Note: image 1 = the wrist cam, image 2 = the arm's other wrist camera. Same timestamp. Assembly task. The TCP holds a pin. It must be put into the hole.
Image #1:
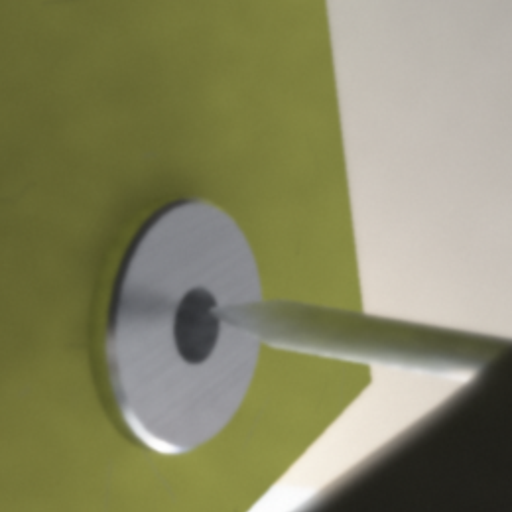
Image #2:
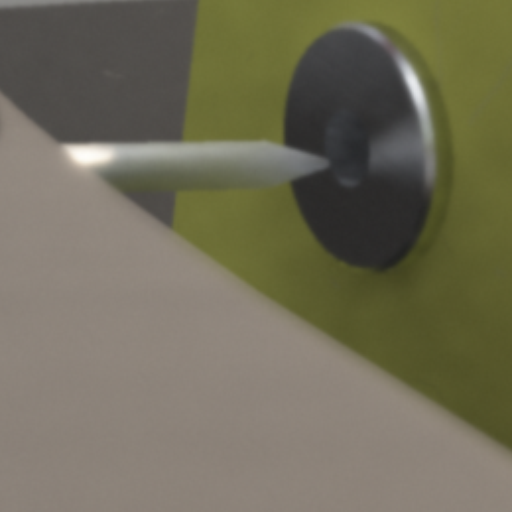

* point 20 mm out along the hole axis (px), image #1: (465, 346)
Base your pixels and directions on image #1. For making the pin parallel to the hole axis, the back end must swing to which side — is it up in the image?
yes
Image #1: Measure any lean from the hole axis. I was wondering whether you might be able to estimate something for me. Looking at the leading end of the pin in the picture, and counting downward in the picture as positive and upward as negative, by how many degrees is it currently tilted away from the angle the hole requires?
-5°
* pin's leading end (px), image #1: (211, 311)
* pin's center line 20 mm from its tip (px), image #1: (479, 358)
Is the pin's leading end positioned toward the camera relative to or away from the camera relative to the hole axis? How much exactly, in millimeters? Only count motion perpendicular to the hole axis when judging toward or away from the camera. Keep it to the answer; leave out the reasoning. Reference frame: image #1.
0 mm
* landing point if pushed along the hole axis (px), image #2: (343, 161)
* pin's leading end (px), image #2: (327, 163)
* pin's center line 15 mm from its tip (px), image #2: (137, 167)
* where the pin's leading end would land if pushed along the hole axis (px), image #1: (195, 310)
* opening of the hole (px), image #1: (197, 325)
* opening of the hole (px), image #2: (346, 148)
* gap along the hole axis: 1 mm
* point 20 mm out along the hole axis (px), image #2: (83, 170)
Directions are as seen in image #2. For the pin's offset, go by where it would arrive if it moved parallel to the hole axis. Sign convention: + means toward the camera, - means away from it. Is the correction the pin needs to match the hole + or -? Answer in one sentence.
The correction is +.
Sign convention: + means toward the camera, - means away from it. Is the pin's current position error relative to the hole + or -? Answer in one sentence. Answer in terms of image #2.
The error is -.
